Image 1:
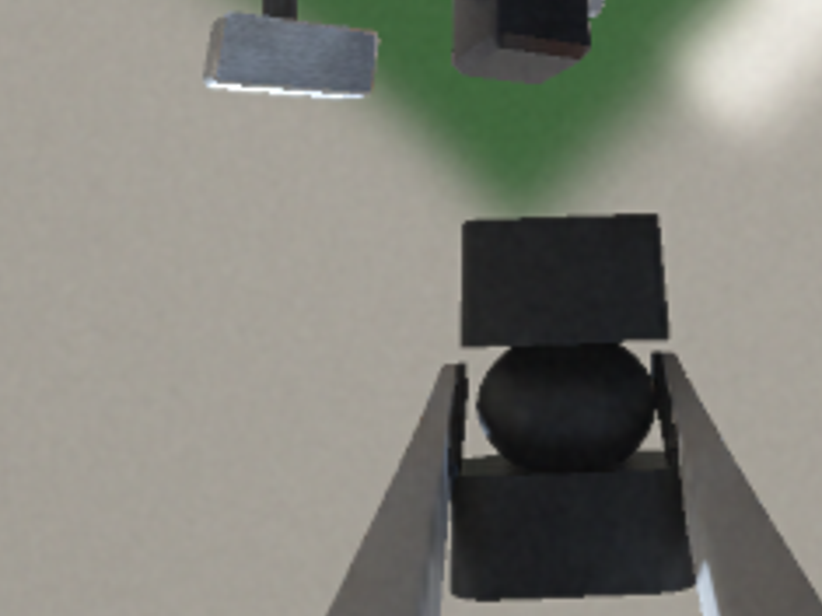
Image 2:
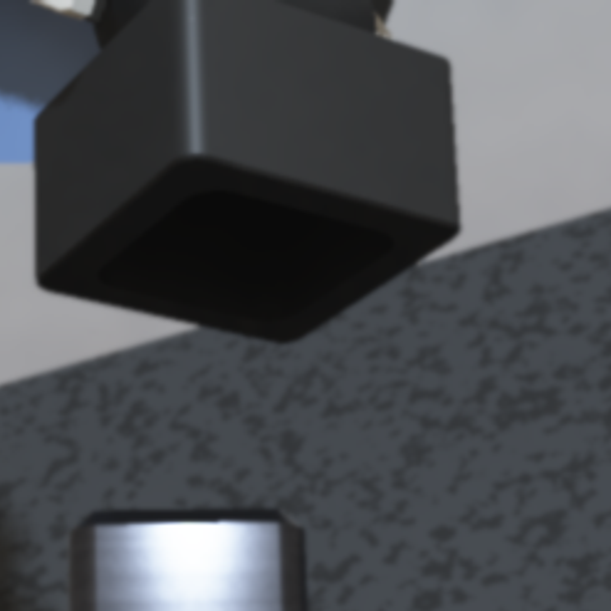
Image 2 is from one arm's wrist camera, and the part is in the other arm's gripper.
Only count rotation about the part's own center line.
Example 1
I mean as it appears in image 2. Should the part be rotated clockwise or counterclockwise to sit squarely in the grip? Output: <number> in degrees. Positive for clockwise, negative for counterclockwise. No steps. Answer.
0
